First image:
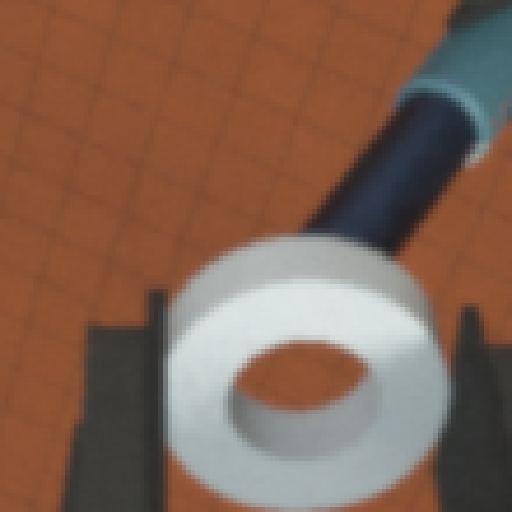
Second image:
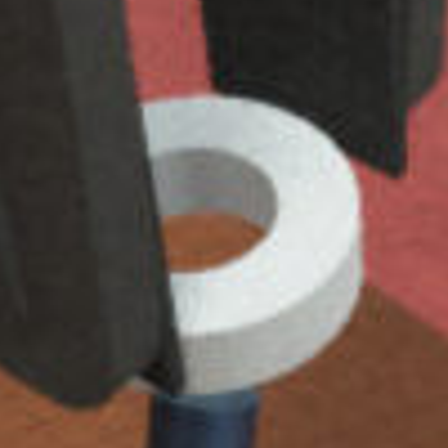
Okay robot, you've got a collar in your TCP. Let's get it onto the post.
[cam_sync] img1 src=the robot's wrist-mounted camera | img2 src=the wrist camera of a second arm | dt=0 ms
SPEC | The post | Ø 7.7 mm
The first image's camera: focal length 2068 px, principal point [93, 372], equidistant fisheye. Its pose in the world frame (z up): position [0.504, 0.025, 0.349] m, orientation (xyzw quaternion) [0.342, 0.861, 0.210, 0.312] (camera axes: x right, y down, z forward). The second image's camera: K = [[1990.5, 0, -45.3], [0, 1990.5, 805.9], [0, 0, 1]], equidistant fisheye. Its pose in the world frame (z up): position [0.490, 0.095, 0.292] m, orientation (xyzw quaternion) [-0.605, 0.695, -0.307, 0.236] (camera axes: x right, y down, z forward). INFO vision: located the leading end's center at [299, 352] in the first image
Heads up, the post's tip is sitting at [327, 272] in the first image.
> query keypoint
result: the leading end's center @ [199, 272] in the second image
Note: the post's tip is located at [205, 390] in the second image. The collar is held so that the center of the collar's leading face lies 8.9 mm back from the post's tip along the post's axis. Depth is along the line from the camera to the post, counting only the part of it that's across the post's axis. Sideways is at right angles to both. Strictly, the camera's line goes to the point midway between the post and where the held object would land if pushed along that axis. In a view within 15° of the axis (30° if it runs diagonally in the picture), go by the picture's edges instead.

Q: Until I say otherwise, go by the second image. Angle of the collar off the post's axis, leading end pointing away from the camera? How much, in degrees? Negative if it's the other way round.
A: 31
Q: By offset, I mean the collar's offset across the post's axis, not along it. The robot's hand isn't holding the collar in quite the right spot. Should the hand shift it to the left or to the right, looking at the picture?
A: It should shift it to the right.
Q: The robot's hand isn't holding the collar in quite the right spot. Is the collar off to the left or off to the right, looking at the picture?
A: It's off to the left.
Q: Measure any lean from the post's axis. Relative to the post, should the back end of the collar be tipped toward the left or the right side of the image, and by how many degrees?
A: Toward the right side, 9 degrees
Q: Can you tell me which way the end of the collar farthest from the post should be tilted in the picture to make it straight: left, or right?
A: Right
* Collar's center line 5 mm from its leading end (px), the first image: [303, 392]
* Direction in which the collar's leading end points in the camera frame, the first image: [0.02, -0.60, 0.80]
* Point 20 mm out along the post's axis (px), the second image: [233, 108]
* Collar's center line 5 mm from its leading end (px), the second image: [191, 220]
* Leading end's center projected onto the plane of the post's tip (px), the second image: [186, 397]
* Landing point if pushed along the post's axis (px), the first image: [352, 281]
